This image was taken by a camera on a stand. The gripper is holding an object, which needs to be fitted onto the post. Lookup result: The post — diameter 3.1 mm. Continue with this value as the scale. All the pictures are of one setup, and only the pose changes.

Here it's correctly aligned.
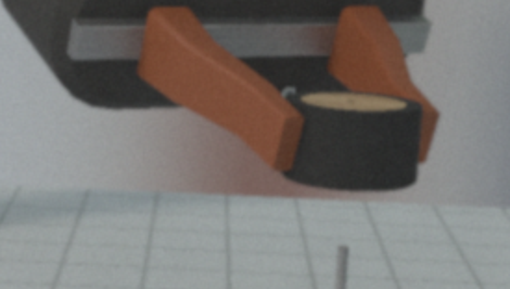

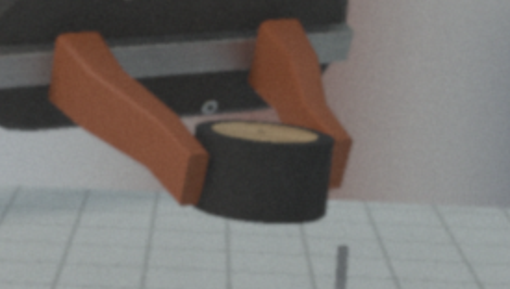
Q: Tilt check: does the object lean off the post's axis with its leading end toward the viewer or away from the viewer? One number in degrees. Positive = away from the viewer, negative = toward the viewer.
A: -1

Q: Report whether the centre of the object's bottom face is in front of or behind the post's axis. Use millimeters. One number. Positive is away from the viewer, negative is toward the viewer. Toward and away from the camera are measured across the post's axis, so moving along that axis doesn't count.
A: -10

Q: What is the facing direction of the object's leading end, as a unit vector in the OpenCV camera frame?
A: [-0.09, 0.96, 0.25]

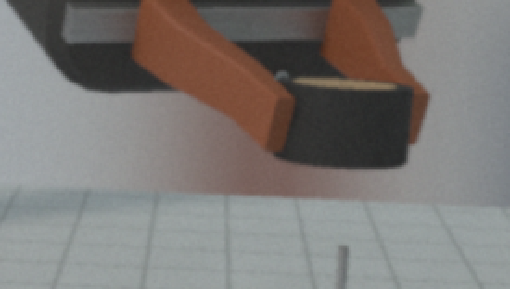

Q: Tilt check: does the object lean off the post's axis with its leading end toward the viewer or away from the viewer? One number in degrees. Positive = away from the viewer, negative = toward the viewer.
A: -3

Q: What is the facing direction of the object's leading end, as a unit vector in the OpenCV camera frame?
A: [-0.05, 0.98, 0.20]

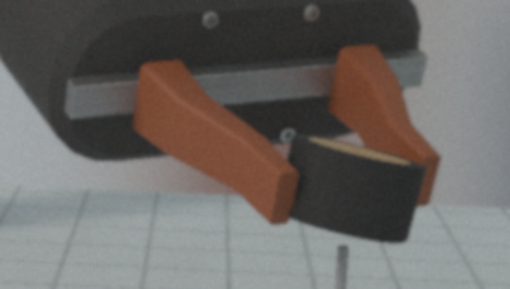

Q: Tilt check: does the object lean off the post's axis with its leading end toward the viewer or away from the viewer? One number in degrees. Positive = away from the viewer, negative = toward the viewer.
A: -6

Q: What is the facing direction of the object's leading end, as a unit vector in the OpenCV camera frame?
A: [-0.23, 0.96, 0.18]

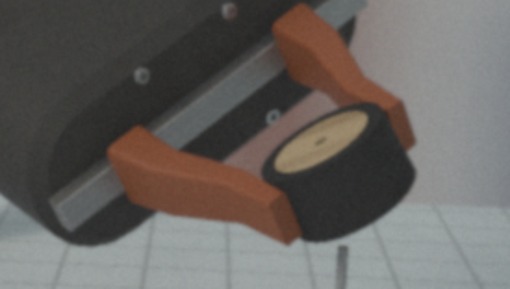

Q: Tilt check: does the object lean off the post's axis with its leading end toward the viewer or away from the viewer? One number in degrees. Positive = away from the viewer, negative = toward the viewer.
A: 14

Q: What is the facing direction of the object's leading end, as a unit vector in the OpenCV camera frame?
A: [0.50, 0.79, 0.36]

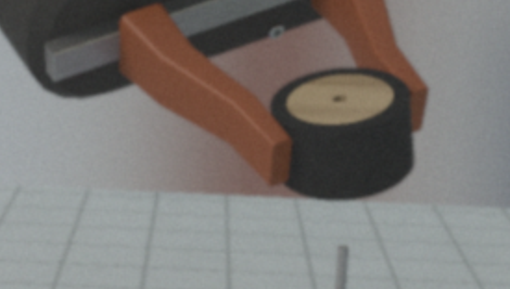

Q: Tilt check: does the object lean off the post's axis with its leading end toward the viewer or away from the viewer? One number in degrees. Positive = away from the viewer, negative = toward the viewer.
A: 19

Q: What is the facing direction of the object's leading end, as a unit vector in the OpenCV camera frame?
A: [0.13, 0.83, 0.54]
